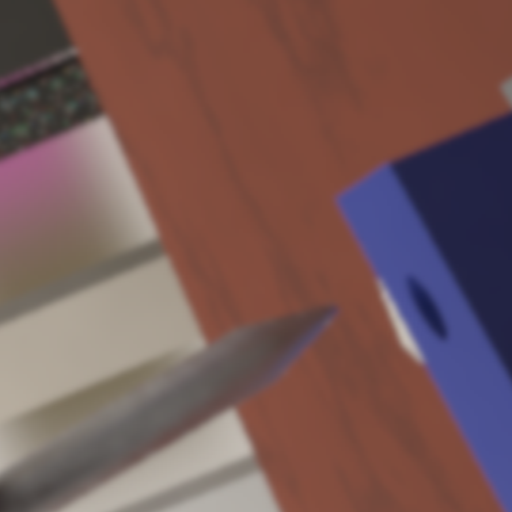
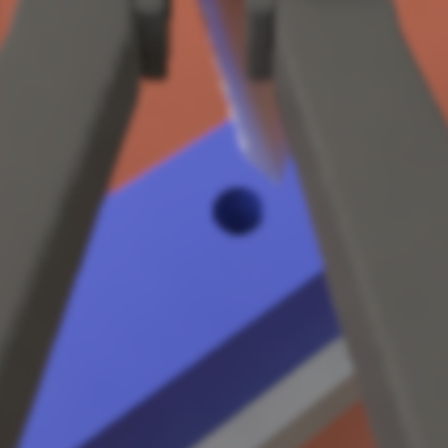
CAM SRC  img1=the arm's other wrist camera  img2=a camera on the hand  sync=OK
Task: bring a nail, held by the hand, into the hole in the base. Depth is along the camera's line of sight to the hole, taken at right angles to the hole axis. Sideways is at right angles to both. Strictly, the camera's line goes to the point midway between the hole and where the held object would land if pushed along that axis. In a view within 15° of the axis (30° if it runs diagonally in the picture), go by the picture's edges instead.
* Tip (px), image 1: [336, 306]
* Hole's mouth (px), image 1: [426, 307]
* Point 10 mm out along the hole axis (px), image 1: [327, 349]
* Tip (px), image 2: [279, 182]
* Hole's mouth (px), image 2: [238, 210]
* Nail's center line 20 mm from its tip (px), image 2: [250, 84]
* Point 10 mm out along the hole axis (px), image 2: [237, 165]
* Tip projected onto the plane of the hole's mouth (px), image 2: [277, 219]
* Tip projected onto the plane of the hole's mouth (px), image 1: [419, 272]

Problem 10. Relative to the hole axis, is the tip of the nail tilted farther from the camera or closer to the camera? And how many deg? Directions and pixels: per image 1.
6 deg closer

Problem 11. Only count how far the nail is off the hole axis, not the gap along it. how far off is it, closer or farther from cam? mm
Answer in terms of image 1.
closer, 4 mm

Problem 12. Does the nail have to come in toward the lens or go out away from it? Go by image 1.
out

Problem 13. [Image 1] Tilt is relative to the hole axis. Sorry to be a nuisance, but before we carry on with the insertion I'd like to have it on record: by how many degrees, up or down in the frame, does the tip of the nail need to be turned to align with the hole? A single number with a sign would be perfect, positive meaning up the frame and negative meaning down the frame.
-8°

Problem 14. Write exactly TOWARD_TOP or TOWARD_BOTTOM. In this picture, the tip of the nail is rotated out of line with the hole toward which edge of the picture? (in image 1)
TOWARD_TOP
